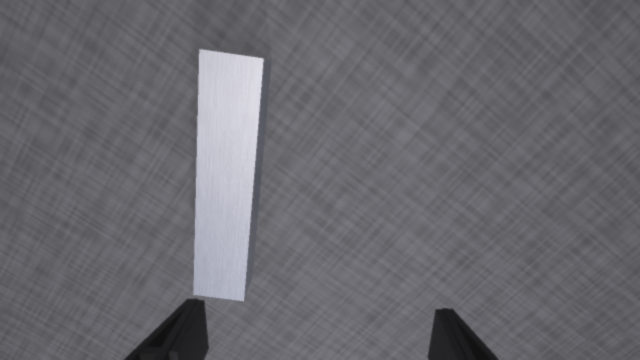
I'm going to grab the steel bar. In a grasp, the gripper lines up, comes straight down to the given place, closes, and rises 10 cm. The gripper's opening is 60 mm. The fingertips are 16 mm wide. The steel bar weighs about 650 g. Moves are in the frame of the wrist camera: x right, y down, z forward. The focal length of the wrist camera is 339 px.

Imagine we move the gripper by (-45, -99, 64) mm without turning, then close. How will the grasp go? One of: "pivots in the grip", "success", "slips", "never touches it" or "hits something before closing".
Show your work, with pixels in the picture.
Open fingertips: (155, 47) and (285, 51)
Their height above the table: 15 mm
Way in: clear.
The fingers overlap it by 8 mm from their tips.
Width at the pads: 28 mm
Once gripped, the pads press on it head-on.
Weight: about 650 g
Center of mass: (230, 183), 62 mm horizontally from the middle of where it's gripped
That's more twist than the pads can resist.
Answer: pivots in the grip
